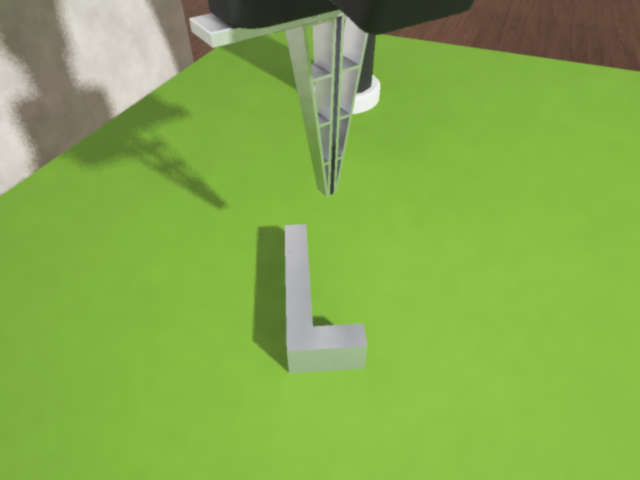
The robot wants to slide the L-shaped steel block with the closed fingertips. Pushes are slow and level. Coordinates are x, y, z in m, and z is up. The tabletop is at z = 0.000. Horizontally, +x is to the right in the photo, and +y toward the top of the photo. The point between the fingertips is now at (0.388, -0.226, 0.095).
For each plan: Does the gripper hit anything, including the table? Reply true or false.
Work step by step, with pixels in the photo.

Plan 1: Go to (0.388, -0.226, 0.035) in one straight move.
Path of the gripper's tip: (327, 190) to (326, 256)
Height above the table: 0.095 m to 0.035 m
Nothing is in the way.
Answer: false
